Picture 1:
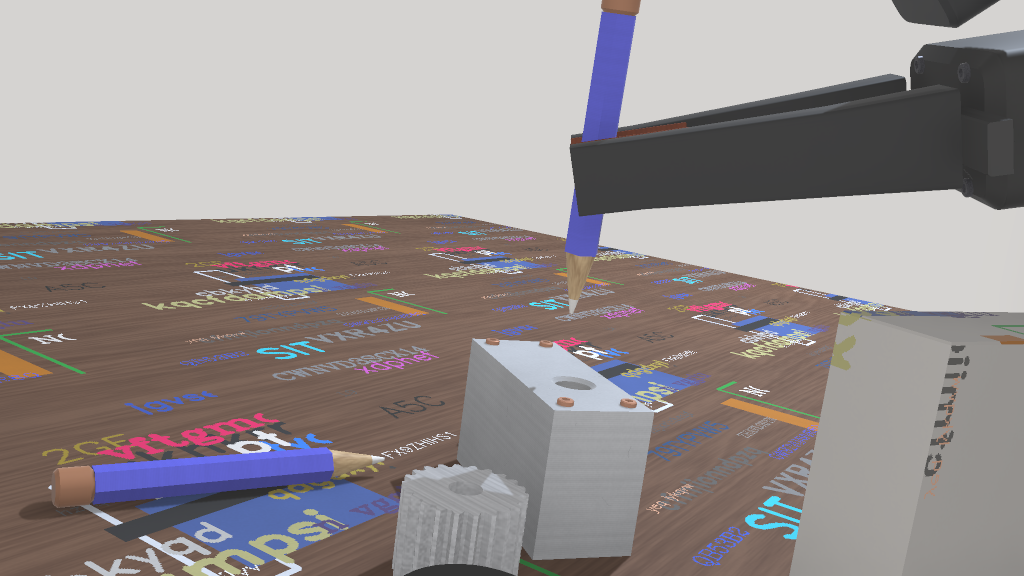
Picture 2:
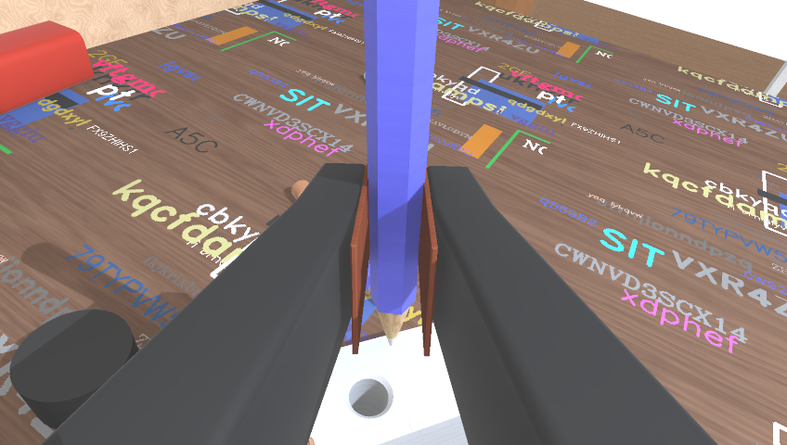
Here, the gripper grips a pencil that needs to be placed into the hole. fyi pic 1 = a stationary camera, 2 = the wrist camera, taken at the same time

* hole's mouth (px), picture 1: [573, 383]
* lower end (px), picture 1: [571, 313]
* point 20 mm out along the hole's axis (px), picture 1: [583, 318]
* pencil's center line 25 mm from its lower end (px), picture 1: [584, 233]
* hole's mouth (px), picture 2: [369, 394]
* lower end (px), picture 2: [391, 344]
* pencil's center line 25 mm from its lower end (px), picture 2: [393, 281]
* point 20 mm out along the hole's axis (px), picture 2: [377, 356]
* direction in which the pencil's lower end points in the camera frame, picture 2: [-0.02, 0.74, 0.68]
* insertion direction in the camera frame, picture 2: [-0.14, 0.73, 0.67]
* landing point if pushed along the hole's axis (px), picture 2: [381, 383]
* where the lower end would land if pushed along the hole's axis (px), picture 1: [561, 378]
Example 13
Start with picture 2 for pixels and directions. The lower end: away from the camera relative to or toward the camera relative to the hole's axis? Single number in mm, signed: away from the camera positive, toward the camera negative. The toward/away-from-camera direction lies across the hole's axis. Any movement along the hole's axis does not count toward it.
4.2
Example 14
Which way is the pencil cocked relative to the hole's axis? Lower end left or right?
right
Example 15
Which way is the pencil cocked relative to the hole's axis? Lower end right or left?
right
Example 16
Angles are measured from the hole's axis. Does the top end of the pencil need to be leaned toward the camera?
No
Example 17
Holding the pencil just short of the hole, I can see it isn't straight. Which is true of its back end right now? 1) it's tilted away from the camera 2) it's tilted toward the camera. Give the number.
2
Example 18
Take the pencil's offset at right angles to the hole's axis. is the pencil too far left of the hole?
no
